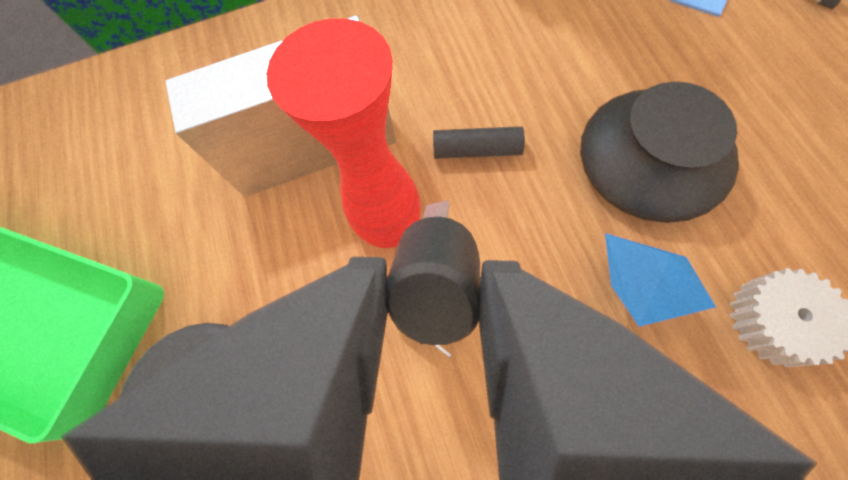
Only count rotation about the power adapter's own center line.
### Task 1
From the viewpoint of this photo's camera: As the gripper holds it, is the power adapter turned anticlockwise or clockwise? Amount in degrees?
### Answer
anticlockwise, 19 degrees
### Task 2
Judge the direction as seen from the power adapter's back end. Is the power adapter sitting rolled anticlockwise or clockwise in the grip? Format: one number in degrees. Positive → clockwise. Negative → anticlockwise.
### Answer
-19
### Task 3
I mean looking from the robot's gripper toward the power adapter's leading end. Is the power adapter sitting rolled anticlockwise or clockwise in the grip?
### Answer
anticlockwise
